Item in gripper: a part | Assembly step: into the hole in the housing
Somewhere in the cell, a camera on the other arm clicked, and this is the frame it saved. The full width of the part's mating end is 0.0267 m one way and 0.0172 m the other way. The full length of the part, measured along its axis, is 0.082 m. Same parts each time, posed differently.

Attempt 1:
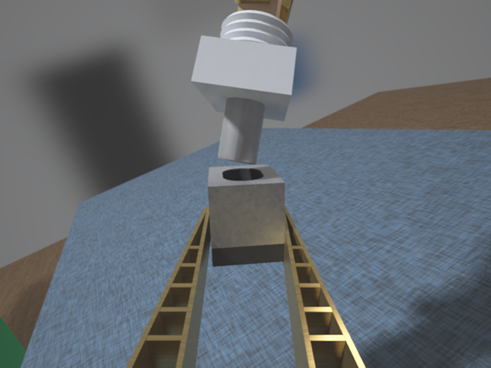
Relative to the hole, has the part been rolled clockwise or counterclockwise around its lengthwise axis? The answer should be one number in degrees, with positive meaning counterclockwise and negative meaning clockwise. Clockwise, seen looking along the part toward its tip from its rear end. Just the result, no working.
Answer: -10.5

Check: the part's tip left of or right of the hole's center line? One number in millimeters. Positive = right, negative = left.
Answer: -2.1

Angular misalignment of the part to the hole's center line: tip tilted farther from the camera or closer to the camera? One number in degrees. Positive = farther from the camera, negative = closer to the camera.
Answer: -11.8

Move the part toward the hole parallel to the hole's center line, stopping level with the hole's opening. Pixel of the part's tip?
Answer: (237, 175)

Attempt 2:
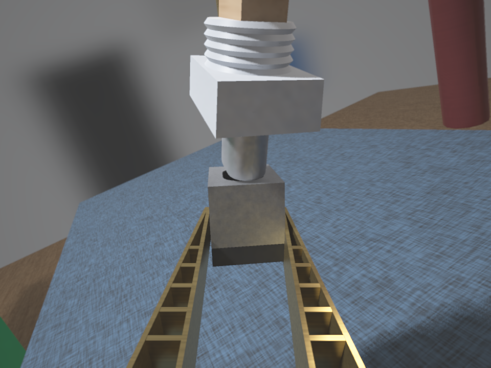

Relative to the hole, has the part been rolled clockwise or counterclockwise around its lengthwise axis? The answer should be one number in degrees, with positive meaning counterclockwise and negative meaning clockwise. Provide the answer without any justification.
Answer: 11.5

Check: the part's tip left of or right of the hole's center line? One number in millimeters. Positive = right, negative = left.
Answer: 0.4

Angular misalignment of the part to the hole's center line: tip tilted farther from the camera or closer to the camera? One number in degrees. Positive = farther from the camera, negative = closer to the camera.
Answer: 14.8

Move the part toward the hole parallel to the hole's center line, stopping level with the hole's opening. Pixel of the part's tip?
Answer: (243, 176)

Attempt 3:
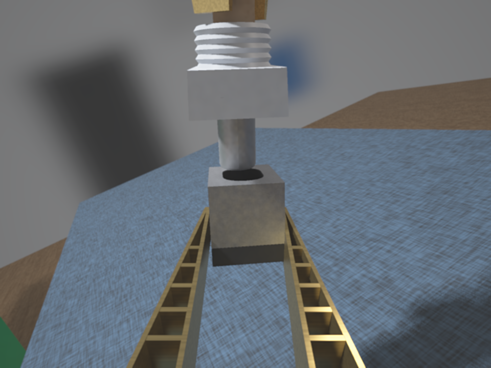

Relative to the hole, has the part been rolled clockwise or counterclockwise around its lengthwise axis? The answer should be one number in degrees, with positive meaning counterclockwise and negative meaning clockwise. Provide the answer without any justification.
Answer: -0.9

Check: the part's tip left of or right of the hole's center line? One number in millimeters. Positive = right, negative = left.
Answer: -2.2

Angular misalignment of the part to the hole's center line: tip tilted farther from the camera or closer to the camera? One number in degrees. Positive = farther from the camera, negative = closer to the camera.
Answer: 7.6

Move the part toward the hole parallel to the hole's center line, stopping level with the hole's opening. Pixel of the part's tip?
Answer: (237, 171)

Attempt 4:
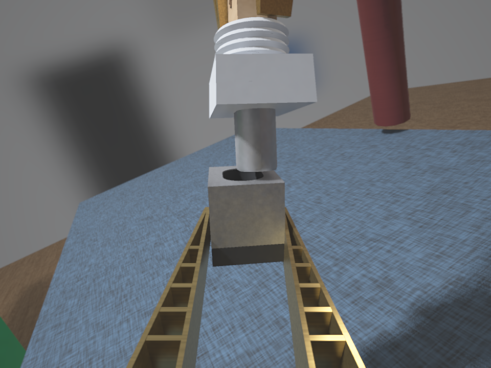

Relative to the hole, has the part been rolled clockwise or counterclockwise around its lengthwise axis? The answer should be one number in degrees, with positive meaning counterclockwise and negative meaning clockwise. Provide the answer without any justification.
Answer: 3.5

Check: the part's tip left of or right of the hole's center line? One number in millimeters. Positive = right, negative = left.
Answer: 6.5

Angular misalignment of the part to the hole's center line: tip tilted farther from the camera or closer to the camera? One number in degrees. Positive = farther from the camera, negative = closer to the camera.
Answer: -7.2

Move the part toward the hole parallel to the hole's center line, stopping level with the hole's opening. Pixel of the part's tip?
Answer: (256, 174)

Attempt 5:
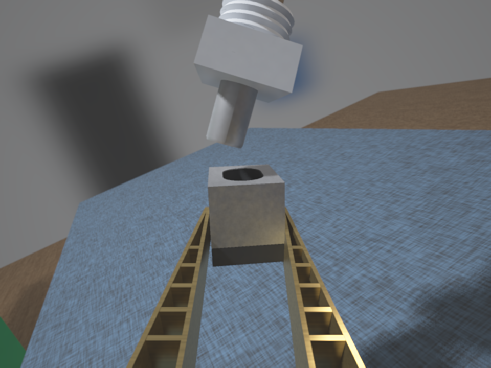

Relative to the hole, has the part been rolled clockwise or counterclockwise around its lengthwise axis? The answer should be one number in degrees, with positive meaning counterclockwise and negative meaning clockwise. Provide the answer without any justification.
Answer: -1.2

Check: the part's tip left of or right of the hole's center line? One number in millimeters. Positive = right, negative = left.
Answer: -8.1

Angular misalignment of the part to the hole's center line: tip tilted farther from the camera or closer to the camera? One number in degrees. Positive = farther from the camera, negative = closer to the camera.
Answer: -4.2

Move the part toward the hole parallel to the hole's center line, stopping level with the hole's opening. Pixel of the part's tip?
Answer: (225, 173)

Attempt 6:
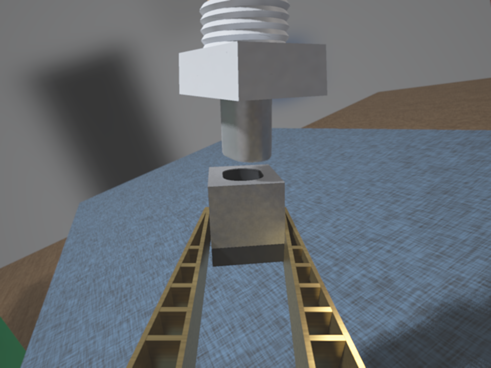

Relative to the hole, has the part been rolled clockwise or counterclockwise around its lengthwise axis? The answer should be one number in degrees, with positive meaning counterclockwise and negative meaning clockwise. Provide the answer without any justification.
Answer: 24.1

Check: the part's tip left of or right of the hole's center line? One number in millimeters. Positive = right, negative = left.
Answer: 2.1

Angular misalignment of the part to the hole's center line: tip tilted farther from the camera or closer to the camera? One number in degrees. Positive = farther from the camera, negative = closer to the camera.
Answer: 4.6

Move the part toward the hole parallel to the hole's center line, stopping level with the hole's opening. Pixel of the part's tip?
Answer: (246, 177)
